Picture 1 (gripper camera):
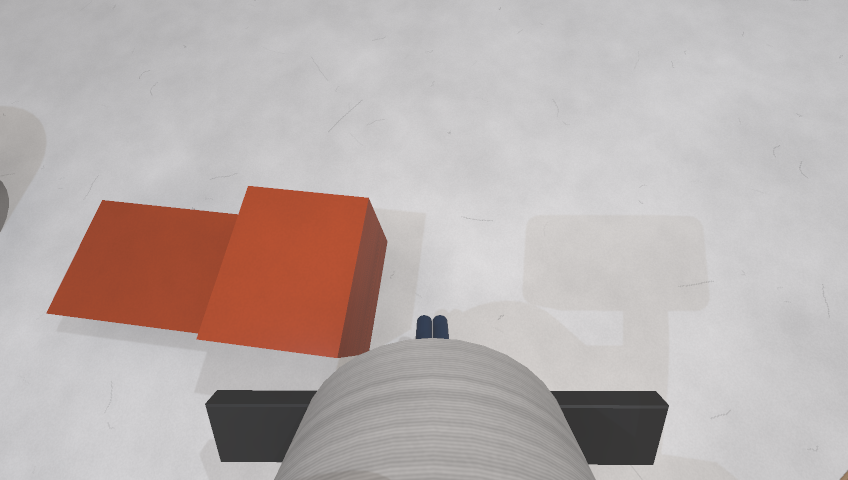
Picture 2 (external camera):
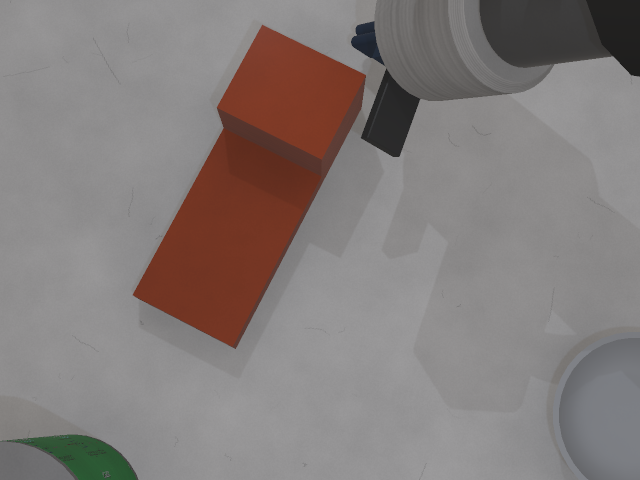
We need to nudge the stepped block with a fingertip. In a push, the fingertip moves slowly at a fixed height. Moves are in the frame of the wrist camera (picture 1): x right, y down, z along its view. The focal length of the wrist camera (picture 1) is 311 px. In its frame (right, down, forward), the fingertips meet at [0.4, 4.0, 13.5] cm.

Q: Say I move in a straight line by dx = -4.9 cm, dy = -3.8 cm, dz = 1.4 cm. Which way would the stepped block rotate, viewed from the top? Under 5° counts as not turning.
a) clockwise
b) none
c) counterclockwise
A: c

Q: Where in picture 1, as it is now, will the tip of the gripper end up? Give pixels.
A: [329, 244]
